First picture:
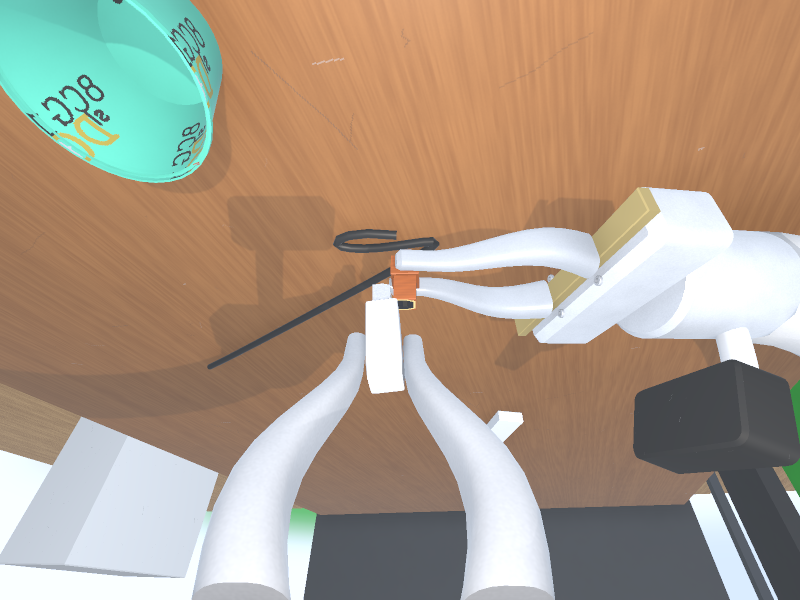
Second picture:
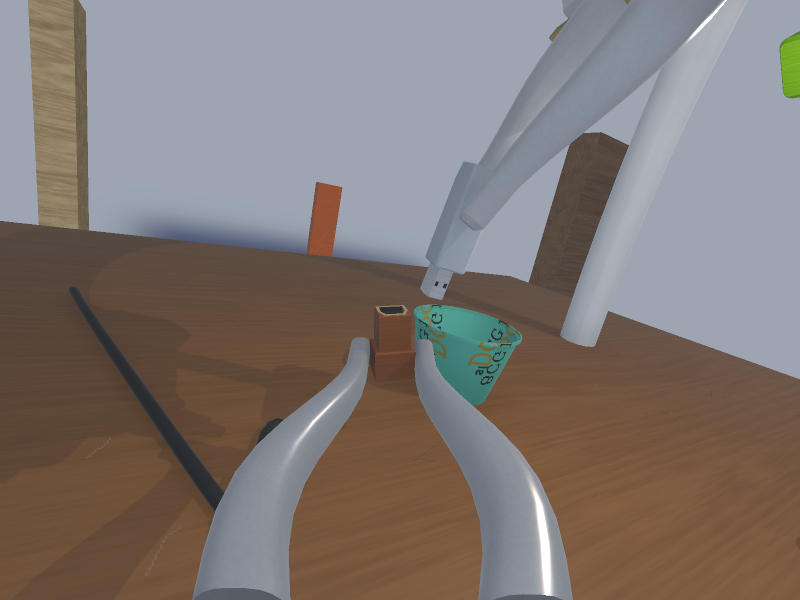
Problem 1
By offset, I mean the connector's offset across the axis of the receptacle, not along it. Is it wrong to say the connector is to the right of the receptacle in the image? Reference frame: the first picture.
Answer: Yes

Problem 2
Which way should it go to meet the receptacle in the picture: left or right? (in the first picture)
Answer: Right

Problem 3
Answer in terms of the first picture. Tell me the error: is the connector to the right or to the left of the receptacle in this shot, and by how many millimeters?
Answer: To the left, 10.6 millimeters

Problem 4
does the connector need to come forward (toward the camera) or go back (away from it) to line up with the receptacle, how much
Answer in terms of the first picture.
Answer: back, 16.4 mm

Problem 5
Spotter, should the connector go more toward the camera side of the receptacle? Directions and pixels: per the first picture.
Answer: No

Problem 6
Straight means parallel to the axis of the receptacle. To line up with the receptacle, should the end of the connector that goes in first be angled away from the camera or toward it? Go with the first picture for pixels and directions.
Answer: toward

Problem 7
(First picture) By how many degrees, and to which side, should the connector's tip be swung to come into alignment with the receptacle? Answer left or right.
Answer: 4 degrees, right

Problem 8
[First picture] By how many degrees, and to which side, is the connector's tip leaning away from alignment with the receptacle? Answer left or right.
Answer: 4 degrees, left
